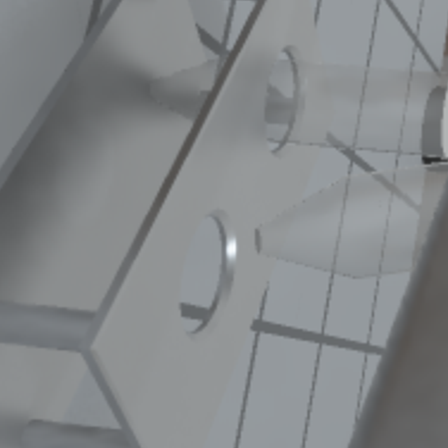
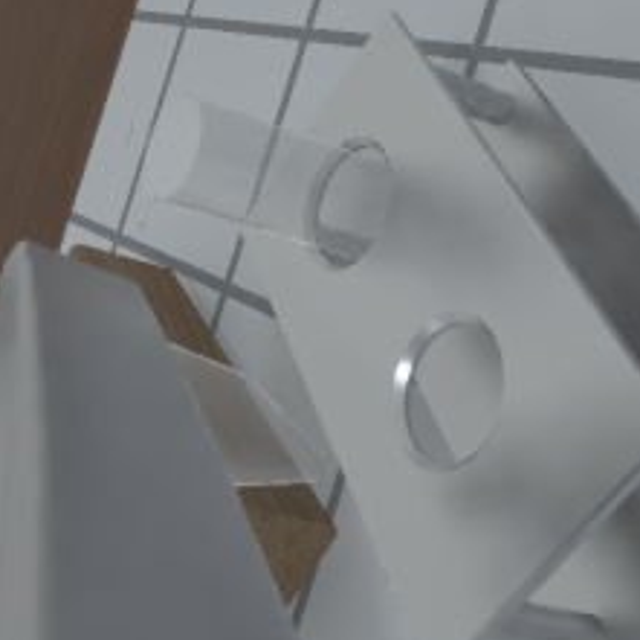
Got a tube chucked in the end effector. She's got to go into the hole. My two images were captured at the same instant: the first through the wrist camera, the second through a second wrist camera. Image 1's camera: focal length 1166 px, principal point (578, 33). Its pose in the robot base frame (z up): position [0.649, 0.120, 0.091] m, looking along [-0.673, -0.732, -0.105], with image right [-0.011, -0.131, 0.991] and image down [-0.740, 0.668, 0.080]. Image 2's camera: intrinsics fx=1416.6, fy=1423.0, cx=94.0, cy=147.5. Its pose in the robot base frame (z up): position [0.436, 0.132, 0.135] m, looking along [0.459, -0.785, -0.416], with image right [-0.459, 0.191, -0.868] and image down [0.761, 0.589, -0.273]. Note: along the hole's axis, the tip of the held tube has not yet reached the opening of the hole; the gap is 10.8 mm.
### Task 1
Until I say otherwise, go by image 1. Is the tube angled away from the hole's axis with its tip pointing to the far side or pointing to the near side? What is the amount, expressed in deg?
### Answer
near side, 7 degrees
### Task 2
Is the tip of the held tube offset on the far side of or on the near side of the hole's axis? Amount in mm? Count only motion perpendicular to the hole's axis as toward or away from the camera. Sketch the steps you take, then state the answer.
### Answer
Image 1: tip at (257, 240), hole at (209, 274)
Image 2: tip at (317, 467), hole at (445, 390)
Let g be the gap along the axis, d the offset away from image 1's camera, and s the offset downward in image 1
s ≈ -5.2 mm
In image 1 it looks 5.3 mm out along the axis: 0.93 g + 0.38 d + 0.01 s = 5.3
In image 2 it looks 12.1 mm across the axis (down is positive): -1.0 d + 0.03 s = 12.1
Solving: g = 10.8 mm, d = -12.3 mm
So: near side, 12.3 mm
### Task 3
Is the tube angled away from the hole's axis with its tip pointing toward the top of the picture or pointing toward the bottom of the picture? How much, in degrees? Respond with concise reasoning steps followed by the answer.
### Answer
Tip at (257, 240)
20 mm back along its center line: (409, 218)
If it were straight, that would be at (405, 255)
The difference has a component of 37.5 px toward the top of the picture
At about 7.74 px/mm, that's 37.5 / 7.74 = 4.8 mm
Its back end leans asin(4.8 / 20) = 14° that way, so its tip points toward the bottom of the picture
So: down, 14 degrees
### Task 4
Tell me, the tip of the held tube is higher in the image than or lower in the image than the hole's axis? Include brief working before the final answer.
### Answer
Tip at (257, 240), hole at (209, 274)
Gap along the axis ≈ 10.8 mm
Pushed straight in, it lands at (180, 232)
Its miss has a component of 39.0 px toward the top of the picture
Scale that way ≈ 7.47 px/mm
Offset = 39.0 / 7.47 = 5.2 mm
So: higher
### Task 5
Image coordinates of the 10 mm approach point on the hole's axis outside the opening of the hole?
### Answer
(277, 281)
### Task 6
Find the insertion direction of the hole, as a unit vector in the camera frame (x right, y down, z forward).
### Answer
[-0.99, -0.08, 0.10]
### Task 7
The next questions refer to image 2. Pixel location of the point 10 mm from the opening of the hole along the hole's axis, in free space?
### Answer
(377, 372)
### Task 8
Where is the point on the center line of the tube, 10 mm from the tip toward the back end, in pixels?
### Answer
(240, 436)
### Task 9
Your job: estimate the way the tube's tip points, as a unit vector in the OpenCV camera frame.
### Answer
[0.91, 0.39, 0.17]
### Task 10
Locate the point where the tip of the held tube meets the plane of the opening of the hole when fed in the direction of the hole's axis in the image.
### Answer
(390, 484)
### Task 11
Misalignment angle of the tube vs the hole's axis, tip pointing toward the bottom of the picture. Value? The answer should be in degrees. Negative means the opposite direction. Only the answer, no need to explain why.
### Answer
+8
